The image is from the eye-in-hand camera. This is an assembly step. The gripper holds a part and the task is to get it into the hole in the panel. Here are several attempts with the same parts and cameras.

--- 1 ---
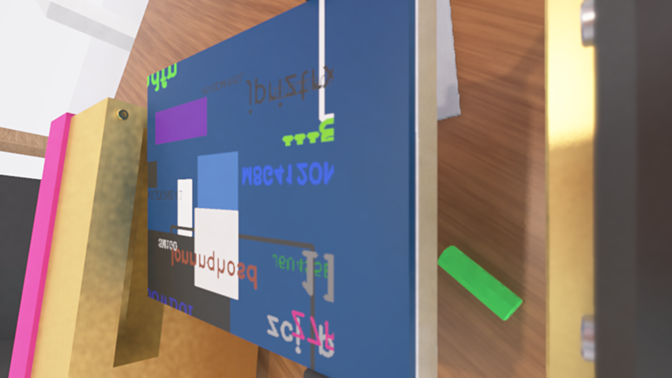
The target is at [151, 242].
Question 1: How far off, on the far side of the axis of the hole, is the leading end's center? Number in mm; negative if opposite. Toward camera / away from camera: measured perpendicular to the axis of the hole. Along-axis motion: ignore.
1.0
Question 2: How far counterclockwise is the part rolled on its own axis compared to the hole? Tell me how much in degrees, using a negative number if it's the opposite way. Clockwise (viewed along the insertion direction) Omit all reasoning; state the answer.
8
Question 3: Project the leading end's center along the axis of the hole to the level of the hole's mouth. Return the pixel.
[156, 186]
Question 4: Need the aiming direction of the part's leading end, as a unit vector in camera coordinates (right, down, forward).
[-0.78, 0.00, 0.62]
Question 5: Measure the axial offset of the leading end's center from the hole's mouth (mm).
3.5 mm

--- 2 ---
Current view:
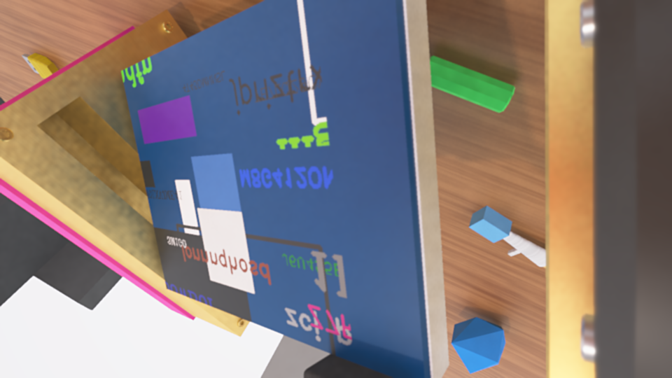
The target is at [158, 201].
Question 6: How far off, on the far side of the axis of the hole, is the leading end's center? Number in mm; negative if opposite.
-2.2
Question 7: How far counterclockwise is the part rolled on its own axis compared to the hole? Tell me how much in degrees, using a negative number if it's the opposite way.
-34
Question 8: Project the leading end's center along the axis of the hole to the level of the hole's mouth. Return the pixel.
[154, 183]
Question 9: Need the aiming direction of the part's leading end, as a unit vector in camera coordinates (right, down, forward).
[-0.79, -0.01, 0.61]
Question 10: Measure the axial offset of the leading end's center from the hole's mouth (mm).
3.0 mm

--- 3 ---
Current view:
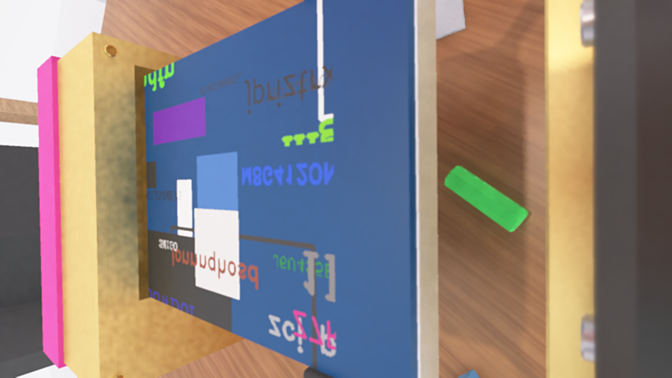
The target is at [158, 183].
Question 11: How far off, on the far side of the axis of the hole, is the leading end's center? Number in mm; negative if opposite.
-0.1
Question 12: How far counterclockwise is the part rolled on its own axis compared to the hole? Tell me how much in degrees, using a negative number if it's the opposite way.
0
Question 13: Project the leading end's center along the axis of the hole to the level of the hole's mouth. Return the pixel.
[158, 186]
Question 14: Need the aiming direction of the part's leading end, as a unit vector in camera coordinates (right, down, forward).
[-0.79, 0.00, 0.62]
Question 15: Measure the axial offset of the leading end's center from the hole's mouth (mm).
0.8 mm

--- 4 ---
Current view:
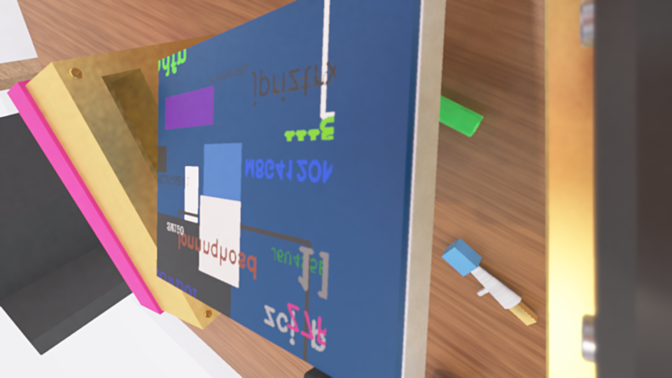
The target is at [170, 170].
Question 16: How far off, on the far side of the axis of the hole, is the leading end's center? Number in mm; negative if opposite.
-9.5
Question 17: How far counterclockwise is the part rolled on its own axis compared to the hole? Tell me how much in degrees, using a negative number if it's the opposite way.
-26
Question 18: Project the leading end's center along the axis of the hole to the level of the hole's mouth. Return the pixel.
[150, 172]
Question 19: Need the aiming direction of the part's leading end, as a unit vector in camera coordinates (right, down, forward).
[-0.75, -0.07, 0.65]
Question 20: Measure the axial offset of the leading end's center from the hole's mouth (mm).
19.1 mm

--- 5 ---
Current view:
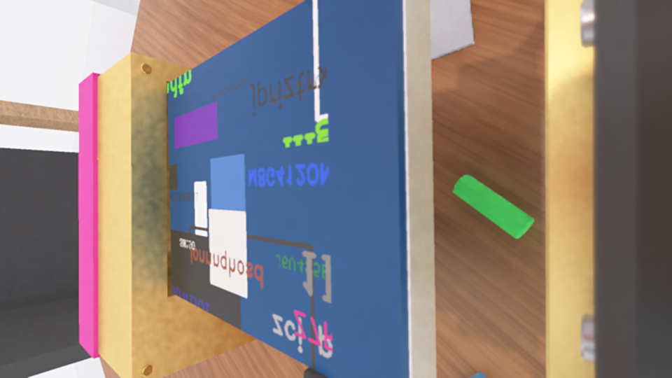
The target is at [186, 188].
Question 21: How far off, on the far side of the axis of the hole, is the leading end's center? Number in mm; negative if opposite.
-3.7
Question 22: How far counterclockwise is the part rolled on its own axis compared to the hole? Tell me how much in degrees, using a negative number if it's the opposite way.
1
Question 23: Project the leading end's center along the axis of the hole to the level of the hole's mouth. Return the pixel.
[177, 188]
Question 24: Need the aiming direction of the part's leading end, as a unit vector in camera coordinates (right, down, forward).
[-0.72, 0.01, 0.70]
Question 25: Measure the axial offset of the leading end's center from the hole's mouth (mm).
4.1 mm
